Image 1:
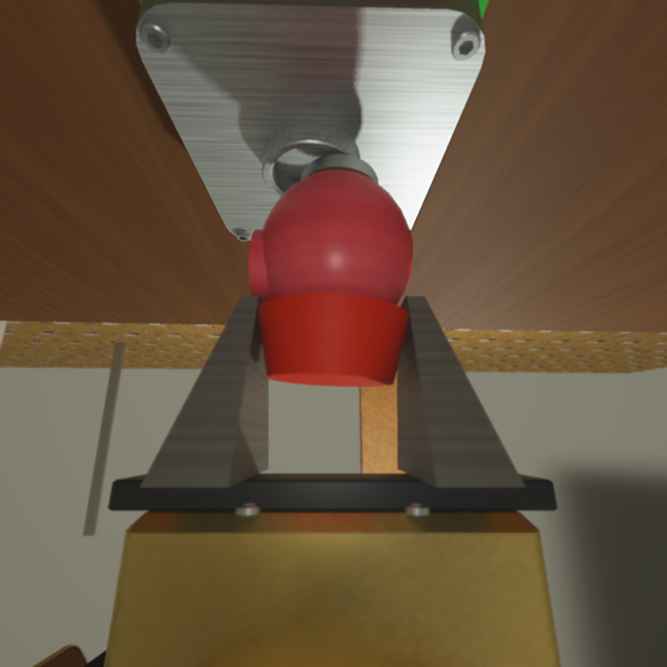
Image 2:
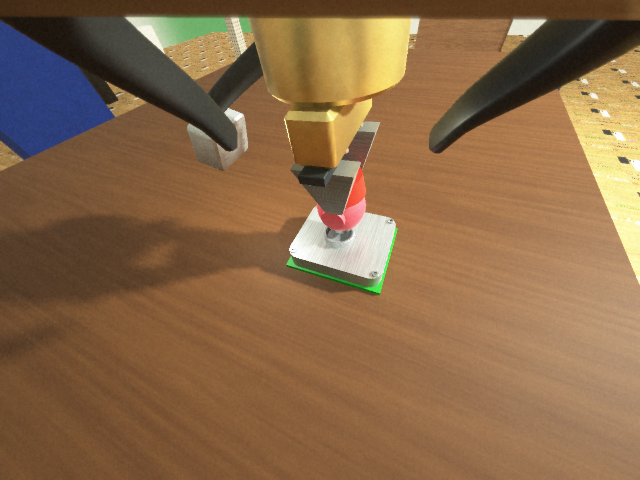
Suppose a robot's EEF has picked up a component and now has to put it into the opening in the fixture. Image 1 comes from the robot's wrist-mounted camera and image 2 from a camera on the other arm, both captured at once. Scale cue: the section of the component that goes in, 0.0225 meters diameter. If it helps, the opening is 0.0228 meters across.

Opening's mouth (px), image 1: (311, 180)
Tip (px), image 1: (339, 181)
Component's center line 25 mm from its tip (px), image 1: (335, 260)
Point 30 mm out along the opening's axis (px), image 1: (309, 275)
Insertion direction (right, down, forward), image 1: [0.00, -0.97, 0.26]
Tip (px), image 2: (341, 224)
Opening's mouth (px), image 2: (339, 231)
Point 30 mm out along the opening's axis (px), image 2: (338, 206)
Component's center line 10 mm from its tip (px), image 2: (341, 217)
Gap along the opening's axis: 0.7 mm
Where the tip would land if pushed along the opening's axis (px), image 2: (341, 224)
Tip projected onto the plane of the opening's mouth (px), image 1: (339, 178)
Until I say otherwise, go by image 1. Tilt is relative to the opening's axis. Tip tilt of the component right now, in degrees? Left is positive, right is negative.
-2.5°
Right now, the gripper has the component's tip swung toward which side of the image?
Right
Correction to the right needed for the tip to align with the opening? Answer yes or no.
No
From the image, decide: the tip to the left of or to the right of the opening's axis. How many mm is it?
8.2 mm right
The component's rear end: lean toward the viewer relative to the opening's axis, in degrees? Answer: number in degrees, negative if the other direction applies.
-1.7
